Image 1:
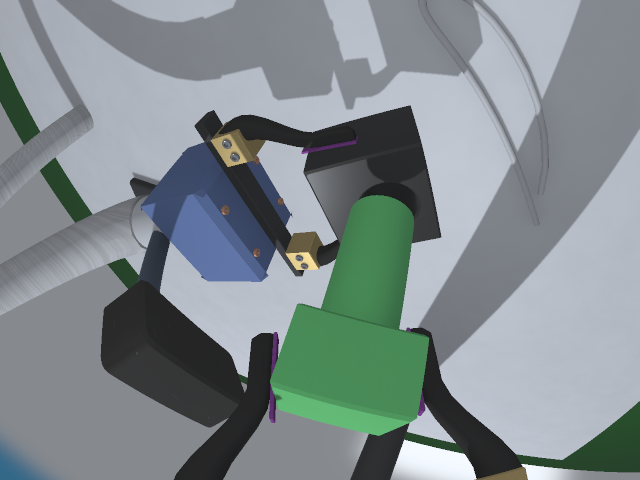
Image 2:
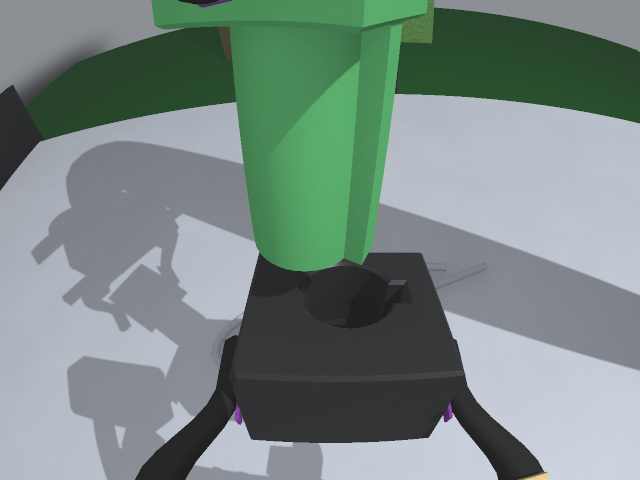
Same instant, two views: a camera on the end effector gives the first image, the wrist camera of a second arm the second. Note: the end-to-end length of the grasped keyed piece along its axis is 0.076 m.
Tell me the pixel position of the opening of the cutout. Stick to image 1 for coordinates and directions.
(389, 207)

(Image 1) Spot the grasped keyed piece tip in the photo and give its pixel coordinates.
(382, 218)

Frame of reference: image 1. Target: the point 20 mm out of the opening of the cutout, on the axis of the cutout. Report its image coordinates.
(391, 239)

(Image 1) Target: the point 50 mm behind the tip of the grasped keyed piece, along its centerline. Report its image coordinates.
(355, 336)

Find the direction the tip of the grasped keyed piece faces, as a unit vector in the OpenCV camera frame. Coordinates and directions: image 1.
[0.26, -0.75, 0.61]

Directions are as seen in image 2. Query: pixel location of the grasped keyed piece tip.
(304, 235)

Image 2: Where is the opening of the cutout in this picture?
(347, 291)

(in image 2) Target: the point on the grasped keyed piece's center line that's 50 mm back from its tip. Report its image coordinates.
(302, 25)

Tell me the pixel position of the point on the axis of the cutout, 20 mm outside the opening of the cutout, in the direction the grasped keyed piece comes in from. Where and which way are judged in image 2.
(352, 232)

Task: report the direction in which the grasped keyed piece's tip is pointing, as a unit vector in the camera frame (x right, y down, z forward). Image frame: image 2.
[-0.02, 0.72, 0.69]

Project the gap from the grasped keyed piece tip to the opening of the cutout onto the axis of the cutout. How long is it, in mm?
19 mm

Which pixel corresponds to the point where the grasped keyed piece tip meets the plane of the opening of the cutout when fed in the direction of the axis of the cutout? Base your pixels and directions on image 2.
(305, 293)

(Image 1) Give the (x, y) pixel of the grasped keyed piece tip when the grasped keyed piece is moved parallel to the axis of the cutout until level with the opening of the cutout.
(380, 187)

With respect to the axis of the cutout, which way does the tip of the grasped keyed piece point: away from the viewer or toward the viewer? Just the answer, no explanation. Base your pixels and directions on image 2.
away

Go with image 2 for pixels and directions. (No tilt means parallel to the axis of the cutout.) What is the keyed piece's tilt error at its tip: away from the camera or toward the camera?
The tip is off by 11° away from the camera.

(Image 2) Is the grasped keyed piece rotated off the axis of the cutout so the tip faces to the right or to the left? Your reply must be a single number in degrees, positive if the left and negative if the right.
1

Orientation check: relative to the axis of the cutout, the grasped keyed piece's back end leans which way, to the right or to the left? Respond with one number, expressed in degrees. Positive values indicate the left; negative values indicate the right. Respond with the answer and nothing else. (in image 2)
-1

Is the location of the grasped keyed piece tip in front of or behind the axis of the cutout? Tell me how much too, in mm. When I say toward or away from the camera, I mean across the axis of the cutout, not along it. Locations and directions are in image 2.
in front, 1 mm

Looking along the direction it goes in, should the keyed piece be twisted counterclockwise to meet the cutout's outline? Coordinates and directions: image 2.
Yes.

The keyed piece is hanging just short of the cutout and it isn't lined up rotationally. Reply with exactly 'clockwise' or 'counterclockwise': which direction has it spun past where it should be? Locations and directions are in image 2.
clockwise
